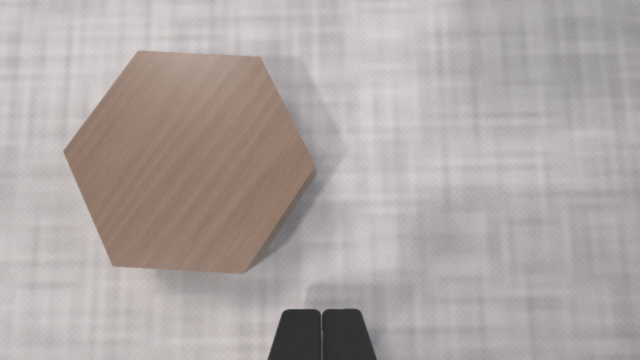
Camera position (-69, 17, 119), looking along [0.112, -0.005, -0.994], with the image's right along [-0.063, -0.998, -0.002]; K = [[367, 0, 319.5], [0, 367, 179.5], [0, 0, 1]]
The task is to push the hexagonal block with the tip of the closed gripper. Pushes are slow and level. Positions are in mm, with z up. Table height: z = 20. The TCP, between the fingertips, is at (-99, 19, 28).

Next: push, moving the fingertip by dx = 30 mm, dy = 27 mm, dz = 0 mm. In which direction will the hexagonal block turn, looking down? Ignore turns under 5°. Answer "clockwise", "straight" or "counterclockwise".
clockwise
